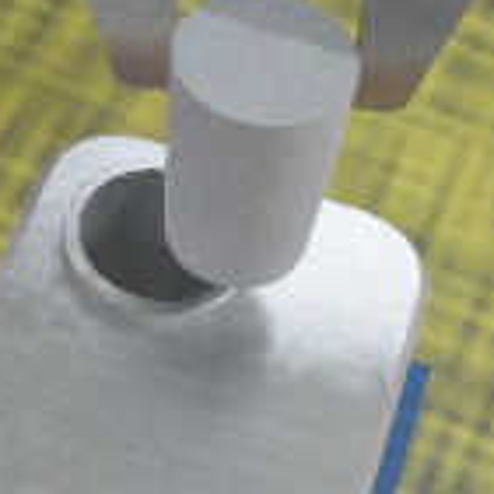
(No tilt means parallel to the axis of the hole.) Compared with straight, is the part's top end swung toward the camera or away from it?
The top end is swung away from the camera.
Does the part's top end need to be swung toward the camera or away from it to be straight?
The top end needs to be swung toward the camera.
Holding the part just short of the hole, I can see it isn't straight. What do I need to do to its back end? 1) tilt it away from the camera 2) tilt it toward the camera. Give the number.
2
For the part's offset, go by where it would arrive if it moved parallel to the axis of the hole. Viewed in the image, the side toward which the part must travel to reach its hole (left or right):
Left
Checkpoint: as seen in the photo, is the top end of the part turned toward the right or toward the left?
left
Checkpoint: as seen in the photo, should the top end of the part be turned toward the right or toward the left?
right
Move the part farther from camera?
Yes
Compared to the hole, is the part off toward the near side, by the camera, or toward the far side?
Toward the near side, 3.4 mm.
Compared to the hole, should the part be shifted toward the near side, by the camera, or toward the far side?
Toward the far side, 3.4 mm.
